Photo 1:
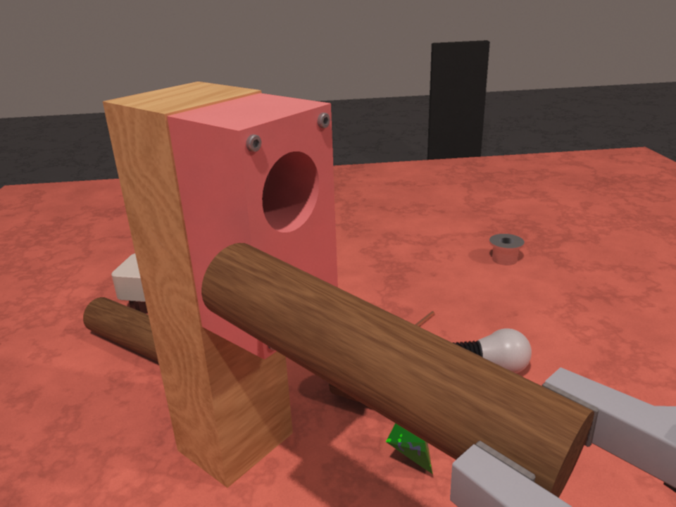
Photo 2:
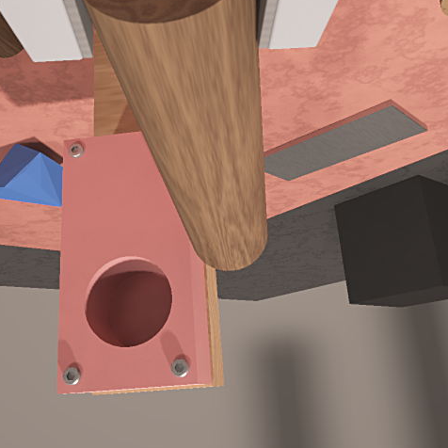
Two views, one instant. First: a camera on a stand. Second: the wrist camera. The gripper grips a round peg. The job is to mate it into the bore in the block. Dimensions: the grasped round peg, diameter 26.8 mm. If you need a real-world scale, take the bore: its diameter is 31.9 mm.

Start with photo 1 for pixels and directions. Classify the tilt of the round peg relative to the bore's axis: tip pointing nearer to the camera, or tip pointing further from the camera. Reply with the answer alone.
nearer
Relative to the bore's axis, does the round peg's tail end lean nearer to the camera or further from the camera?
further
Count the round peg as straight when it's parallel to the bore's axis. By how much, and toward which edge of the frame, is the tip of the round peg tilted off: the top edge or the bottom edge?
4.2° toward the top edge
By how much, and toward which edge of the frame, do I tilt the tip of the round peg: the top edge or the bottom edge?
4.2° toward the bottom edge
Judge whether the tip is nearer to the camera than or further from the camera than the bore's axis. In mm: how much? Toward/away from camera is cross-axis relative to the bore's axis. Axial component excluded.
20.6 mm nearer
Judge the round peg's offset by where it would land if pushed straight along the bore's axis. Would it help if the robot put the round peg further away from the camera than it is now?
Yes
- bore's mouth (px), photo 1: x=292, y=192
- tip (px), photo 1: x=231, y=278
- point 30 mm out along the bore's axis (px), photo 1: x=353, y=209
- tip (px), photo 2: x=229, y=233
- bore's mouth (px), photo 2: x=127, y=300
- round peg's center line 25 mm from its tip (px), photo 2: x=222, y=205
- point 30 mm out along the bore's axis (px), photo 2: x=101, y=286
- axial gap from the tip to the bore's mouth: 4.9 mm
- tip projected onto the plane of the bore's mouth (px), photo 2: x=230, y=237
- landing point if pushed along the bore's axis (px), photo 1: x=222, y=274
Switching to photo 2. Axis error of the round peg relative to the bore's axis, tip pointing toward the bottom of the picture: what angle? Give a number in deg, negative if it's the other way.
+4.8
